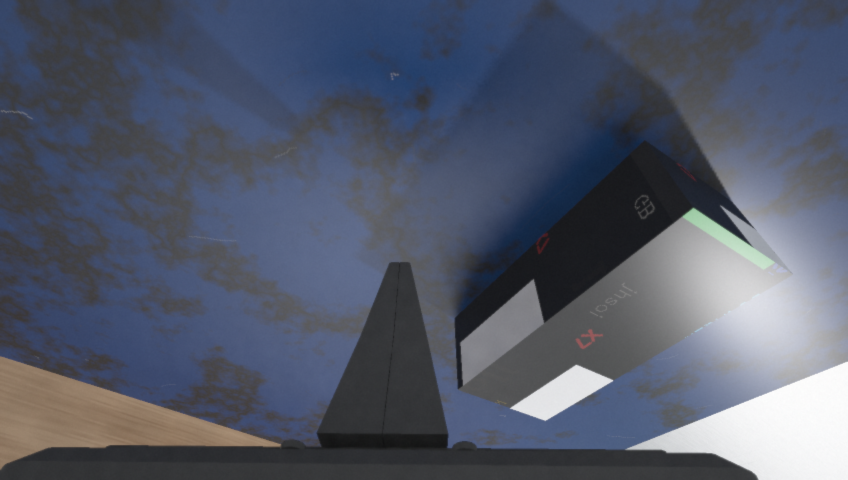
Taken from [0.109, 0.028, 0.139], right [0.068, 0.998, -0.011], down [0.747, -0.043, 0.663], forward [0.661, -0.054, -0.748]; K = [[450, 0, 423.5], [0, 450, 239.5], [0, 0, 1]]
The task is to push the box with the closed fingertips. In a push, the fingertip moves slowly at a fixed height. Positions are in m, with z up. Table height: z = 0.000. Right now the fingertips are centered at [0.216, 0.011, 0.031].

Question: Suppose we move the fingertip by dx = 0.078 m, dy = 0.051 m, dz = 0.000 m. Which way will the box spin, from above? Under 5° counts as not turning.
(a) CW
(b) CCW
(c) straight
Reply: b
